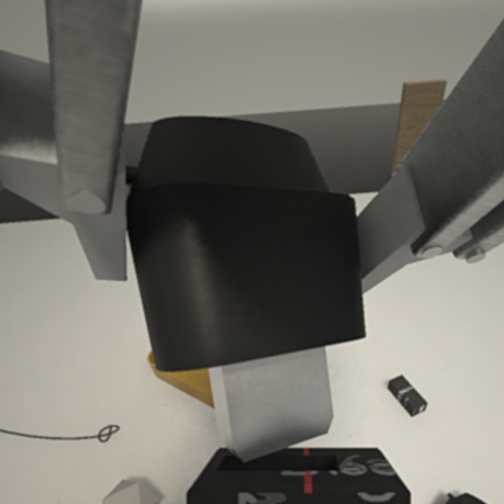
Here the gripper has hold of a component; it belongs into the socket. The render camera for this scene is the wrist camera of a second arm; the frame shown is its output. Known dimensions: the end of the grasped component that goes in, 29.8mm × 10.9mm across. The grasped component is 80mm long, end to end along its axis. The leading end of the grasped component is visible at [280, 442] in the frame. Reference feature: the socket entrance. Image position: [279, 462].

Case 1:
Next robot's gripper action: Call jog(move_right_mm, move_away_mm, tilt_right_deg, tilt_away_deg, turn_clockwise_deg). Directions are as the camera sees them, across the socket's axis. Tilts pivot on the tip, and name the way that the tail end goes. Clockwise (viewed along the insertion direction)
jog(-0.3, -5.5, 8, 3, 31)

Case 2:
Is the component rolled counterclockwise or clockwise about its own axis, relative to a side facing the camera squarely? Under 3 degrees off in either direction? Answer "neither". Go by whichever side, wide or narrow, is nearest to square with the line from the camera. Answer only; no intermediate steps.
counterclockwise

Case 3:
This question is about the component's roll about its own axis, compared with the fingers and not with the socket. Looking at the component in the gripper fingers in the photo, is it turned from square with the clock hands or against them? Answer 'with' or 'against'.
against
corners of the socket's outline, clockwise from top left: [225, 455], [335, 455], [340, 471], [215, 471]
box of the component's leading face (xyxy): [230, 426, 327, 462]
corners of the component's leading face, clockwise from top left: [230, 452], [309, 426], [327, 433], [243, 462]
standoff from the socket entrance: 4 mm
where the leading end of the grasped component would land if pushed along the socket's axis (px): [280, 455]
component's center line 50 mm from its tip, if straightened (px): [279, 258]
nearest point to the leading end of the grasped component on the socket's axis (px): [279, 448]
